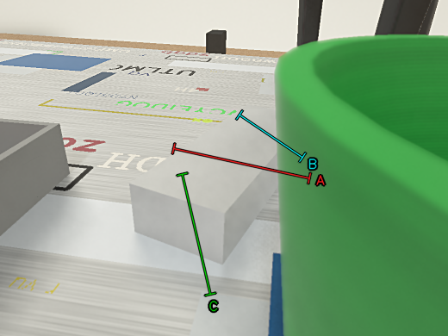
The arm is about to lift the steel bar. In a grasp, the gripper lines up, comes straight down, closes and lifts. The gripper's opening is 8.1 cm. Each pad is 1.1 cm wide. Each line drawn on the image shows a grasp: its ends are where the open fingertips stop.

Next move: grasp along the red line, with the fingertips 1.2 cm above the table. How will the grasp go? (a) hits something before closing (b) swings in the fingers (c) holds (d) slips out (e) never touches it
c
